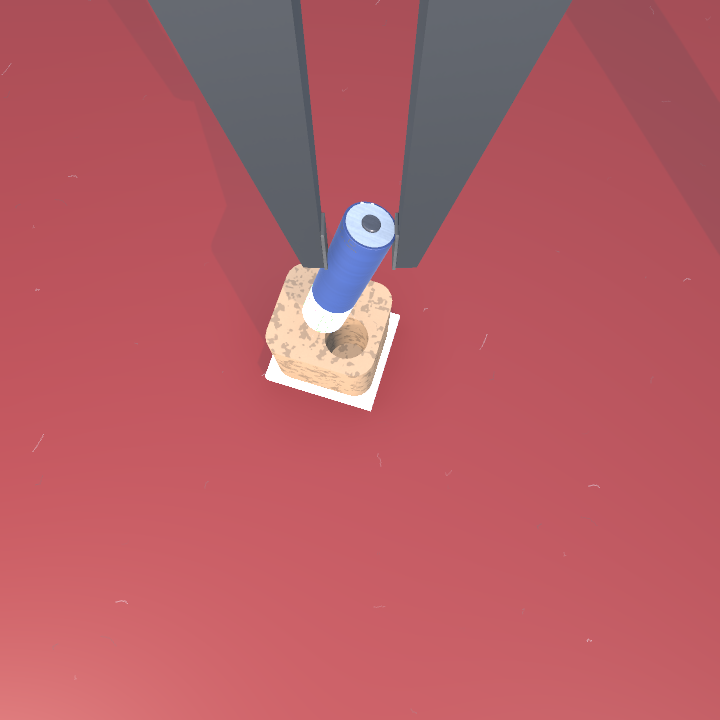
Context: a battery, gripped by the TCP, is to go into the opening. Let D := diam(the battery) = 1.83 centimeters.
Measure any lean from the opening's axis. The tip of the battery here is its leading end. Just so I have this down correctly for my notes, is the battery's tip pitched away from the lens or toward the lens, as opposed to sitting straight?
Toward

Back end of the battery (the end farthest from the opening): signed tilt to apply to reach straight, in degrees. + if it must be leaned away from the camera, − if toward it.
-4°

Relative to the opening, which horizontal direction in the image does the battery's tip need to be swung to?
Right

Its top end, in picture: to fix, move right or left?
left

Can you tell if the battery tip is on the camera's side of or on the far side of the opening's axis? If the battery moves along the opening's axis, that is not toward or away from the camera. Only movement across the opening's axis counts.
far side

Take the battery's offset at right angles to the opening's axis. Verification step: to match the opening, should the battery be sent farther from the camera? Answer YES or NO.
NO

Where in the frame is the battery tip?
[323, 313]

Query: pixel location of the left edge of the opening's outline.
[324, 340]

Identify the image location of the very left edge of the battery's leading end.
[302, 313]

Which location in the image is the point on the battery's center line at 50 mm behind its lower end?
[357, 249]

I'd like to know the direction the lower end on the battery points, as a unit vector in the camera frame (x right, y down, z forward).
[-0.29, 0.36, 0.89]

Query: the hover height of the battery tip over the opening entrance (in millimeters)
9.8 mm

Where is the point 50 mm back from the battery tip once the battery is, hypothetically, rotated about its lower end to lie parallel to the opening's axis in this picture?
[314, 261]

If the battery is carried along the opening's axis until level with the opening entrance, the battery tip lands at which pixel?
[325, 321]
